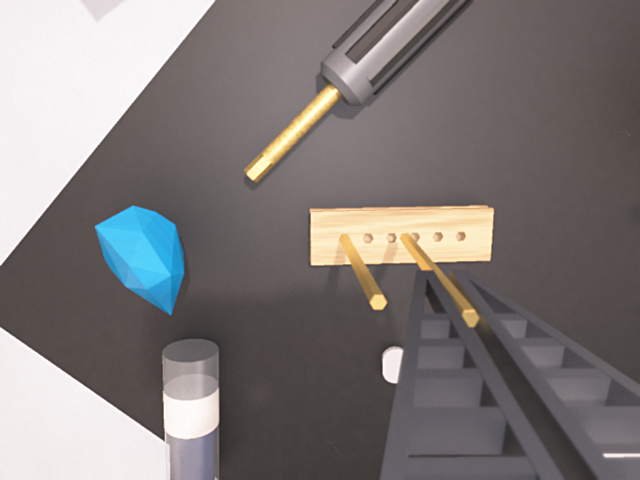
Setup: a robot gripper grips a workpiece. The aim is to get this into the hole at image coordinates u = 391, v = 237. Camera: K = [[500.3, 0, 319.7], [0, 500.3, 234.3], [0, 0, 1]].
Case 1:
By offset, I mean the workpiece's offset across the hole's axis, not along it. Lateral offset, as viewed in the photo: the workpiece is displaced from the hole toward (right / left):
Right
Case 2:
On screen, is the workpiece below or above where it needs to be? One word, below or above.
above
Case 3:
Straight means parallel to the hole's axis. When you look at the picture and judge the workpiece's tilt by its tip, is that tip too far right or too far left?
The tip is too far right.
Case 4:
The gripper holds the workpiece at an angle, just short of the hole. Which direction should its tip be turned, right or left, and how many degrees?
Left, 3.5 degrees
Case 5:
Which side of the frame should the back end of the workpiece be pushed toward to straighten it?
Right
